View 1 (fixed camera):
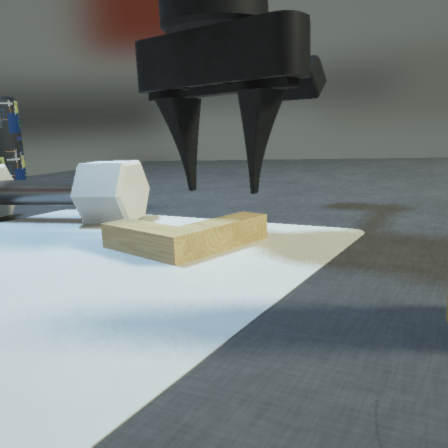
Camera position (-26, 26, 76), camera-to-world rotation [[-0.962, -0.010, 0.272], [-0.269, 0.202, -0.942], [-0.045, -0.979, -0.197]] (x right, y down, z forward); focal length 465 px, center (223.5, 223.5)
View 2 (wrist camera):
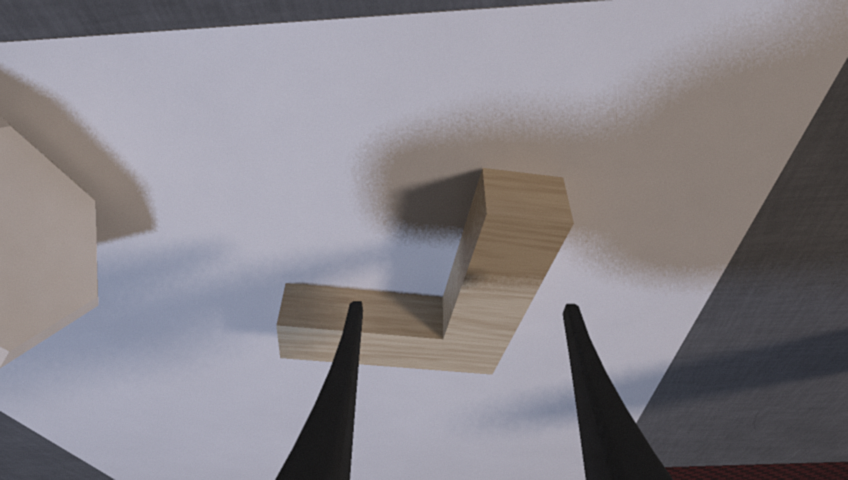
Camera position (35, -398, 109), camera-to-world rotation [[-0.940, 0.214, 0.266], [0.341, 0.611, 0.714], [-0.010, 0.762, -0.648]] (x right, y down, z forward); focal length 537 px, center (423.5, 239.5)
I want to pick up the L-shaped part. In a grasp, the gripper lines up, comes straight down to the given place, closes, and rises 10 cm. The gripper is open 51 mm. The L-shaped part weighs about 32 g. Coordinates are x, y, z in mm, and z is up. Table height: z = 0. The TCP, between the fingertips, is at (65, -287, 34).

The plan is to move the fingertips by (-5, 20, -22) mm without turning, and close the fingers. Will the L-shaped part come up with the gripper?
Yes
